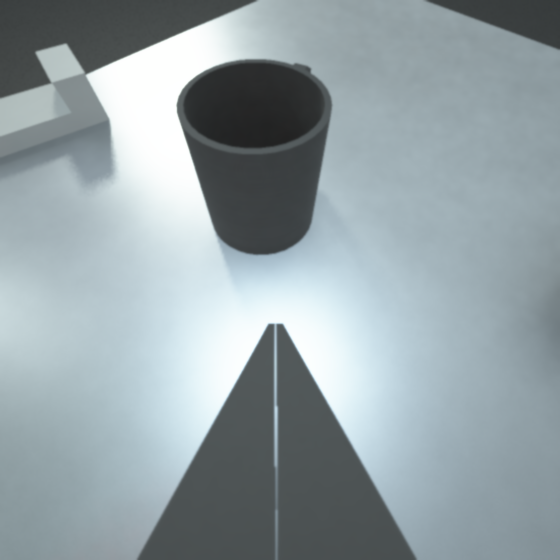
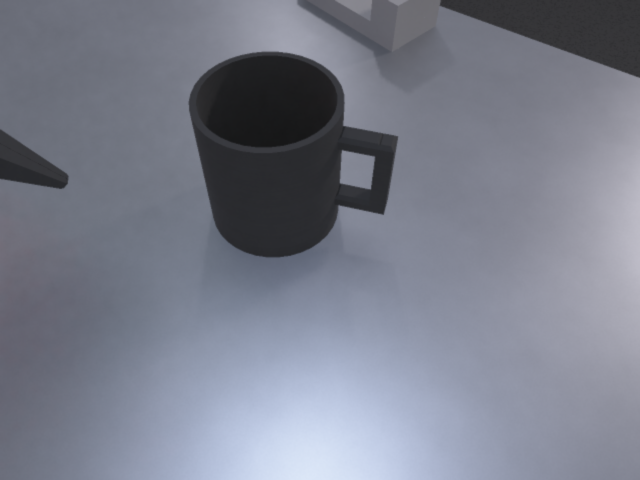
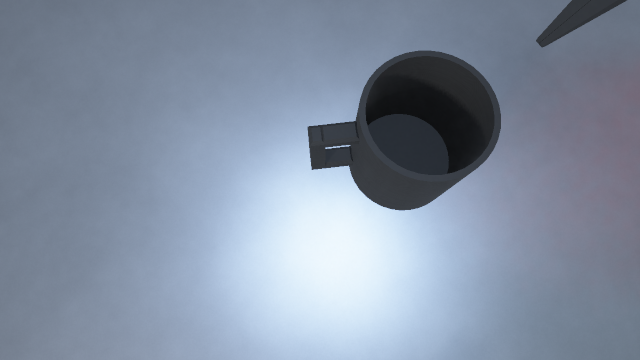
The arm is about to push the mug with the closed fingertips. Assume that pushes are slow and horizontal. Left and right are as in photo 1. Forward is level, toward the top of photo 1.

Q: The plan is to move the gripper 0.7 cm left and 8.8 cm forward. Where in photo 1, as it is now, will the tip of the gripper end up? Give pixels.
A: [263, 174]

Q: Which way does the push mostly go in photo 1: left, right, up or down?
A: up

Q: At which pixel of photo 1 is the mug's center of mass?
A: [263, 169]

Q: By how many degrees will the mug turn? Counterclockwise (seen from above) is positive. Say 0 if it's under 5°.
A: 0
